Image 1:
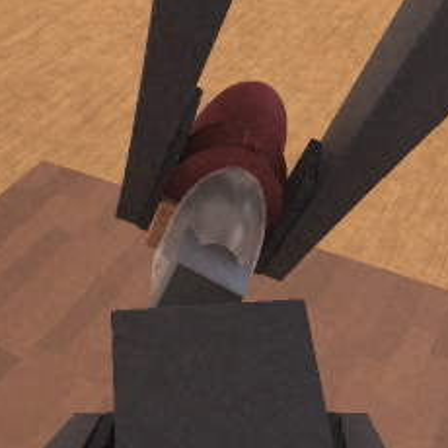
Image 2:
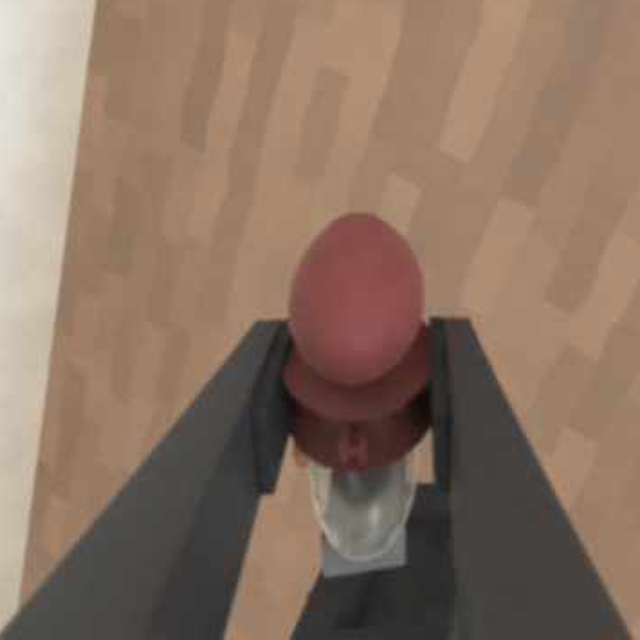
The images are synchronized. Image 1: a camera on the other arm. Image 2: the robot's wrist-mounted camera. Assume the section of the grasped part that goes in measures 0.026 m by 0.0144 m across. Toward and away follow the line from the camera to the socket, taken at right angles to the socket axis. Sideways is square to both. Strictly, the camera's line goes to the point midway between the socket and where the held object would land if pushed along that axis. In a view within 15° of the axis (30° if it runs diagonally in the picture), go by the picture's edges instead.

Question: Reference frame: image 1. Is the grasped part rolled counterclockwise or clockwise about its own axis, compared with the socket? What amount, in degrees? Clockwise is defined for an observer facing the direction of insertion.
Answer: 18° counterclockwise

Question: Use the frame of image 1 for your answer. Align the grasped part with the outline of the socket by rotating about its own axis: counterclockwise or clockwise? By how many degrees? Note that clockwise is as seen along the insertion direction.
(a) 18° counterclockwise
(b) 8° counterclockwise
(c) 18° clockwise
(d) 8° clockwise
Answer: c

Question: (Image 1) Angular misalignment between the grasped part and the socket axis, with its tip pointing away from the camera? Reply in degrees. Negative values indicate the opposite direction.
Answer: -10

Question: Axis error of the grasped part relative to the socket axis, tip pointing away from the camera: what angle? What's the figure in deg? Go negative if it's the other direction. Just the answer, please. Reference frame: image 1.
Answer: -10

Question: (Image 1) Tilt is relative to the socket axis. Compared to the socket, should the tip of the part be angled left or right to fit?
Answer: Right.
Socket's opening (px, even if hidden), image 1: (215, 355)
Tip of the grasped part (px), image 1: (191, 315)
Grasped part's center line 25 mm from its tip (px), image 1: (212, 228)
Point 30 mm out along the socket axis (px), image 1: (200, 228)
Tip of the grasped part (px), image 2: (368, 524)
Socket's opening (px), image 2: (399, 560)
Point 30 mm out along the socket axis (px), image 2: (347, 445)
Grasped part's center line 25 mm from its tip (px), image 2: (363, 415)
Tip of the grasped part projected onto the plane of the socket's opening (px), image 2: (384, 558)
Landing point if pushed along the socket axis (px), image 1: (196, 357)

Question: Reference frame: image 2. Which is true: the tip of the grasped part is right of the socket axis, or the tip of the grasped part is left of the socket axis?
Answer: Left

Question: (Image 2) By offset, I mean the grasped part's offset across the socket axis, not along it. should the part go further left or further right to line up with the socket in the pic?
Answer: further right

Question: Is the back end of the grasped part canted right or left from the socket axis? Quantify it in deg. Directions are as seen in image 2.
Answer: 17° right

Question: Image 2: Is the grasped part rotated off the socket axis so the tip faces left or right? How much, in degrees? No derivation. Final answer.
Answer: 17° left
